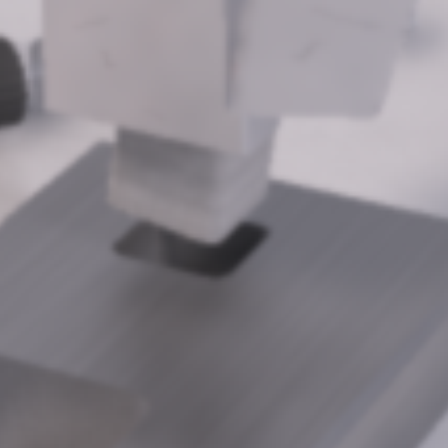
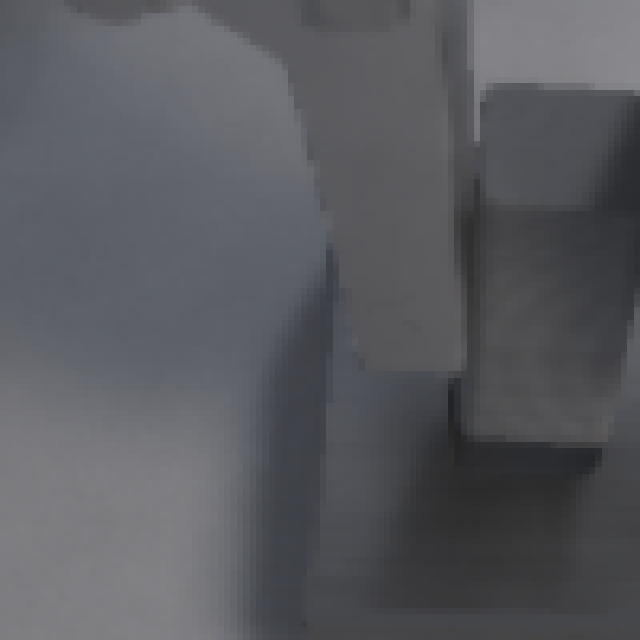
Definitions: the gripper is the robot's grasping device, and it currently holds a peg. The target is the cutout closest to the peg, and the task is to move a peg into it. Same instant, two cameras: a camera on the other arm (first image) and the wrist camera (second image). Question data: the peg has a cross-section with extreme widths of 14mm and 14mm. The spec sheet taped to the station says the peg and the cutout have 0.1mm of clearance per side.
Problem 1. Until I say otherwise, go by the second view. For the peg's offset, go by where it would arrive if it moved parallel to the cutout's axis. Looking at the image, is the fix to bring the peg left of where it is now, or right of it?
The fix is to bring it left.
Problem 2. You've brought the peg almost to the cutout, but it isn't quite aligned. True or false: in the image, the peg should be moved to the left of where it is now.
True
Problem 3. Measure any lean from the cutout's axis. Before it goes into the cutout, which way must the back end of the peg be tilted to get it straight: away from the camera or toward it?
The back end must be tilted 8° toward the camera.
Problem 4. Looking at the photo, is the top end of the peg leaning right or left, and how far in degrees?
Right, 5°
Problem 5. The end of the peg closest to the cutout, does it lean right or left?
It leans left.
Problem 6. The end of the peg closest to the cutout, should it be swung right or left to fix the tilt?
It should be swung right.
